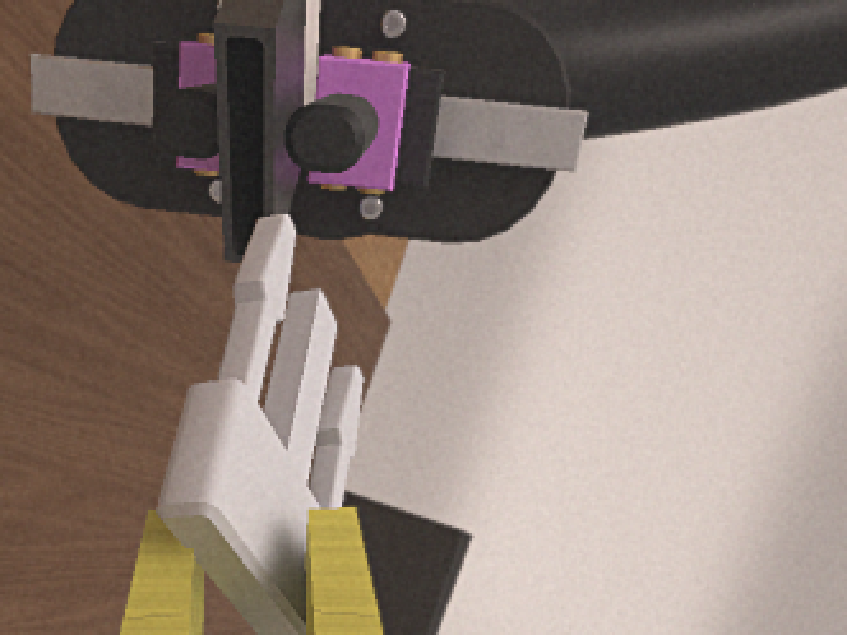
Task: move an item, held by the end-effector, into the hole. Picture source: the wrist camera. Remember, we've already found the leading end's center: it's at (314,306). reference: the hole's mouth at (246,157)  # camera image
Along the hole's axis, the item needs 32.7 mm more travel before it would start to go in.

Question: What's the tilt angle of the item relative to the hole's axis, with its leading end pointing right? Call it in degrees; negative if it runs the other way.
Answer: -2
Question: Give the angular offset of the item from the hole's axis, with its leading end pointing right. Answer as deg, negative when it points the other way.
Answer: -2
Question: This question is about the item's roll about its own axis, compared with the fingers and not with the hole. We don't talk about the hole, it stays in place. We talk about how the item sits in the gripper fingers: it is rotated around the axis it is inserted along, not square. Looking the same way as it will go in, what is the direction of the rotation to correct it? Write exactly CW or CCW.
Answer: CW
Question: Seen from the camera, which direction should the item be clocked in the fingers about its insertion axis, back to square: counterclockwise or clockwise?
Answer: clockwise
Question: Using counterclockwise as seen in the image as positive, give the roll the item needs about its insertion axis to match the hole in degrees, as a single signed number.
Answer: -21
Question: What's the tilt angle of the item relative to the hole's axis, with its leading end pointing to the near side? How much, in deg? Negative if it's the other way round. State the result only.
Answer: +7
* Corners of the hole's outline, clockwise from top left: (225,35), (263,39), (264,257), (232,254)
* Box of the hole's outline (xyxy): [225, 35, 264, 257]
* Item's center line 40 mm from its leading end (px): (264,549)
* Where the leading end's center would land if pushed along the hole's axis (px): (345,171)
